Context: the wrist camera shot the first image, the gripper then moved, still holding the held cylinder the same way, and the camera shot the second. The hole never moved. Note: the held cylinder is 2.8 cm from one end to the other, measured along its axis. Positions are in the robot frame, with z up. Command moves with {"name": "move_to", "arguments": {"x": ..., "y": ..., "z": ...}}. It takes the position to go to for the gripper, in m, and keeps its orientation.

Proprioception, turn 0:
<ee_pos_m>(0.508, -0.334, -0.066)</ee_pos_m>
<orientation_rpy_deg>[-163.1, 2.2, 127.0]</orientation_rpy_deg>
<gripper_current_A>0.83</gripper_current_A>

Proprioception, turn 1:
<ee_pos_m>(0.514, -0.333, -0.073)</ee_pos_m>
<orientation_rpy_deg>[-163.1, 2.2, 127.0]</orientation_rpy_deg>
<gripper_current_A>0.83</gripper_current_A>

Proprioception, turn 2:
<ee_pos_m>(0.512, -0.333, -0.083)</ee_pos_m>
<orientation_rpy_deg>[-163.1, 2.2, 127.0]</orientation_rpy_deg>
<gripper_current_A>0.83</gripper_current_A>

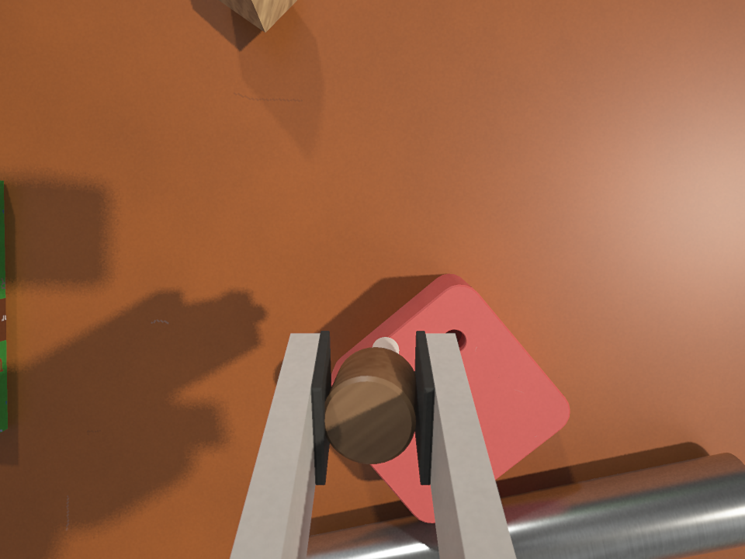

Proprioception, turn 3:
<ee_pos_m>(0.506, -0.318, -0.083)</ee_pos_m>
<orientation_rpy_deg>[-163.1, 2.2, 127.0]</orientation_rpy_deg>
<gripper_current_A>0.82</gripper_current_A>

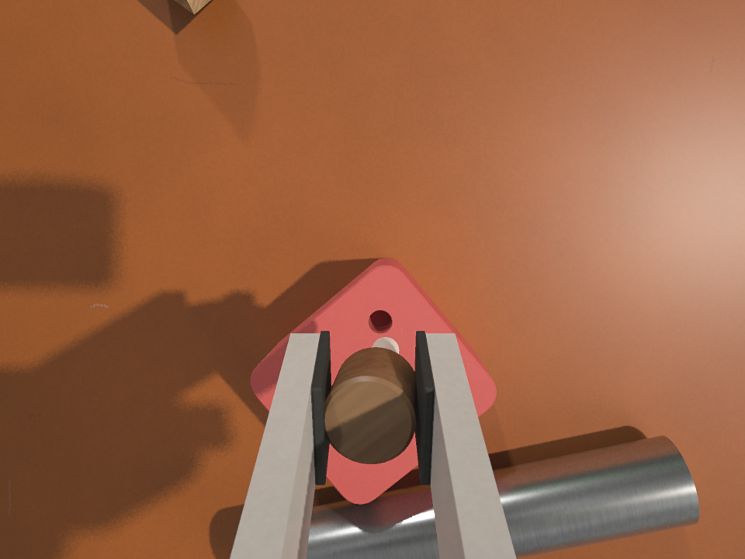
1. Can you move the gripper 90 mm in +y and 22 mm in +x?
{"name": "move_to", "arguments": {"x": 0.528, "y": -0.228, "z": -0.083}}
